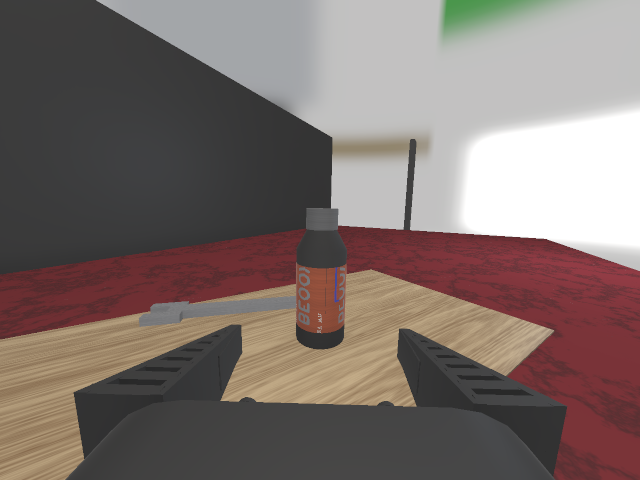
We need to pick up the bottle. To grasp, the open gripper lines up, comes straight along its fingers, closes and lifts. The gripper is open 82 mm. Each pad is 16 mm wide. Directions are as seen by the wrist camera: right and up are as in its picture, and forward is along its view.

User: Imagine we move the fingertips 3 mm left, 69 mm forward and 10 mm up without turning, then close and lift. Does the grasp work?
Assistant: No
